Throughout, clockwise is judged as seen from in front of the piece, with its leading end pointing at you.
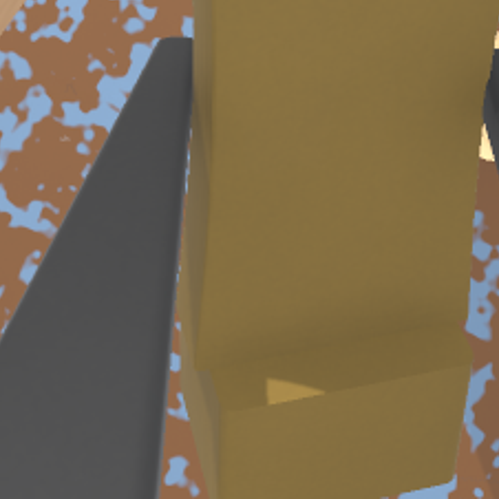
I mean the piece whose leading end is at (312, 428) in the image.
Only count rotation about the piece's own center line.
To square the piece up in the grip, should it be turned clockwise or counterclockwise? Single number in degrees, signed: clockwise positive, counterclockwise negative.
-16
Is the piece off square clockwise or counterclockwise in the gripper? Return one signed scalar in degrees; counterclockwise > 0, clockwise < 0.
-16
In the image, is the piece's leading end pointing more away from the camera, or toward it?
away
